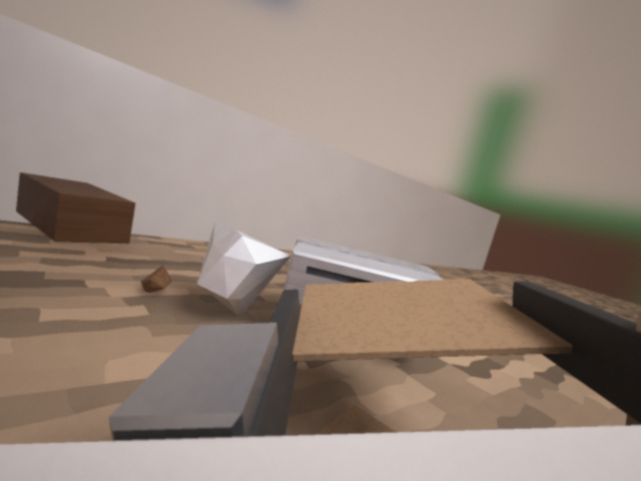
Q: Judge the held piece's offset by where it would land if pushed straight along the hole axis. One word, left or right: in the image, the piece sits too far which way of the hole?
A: right
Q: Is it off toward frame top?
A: Yes
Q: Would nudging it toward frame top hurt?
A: Yes
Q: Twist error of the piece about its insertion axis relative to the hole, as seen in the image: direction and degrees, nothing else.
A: counterclockwise 16°
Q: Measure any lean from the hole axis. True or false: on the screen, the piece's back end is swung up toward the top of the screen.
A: False
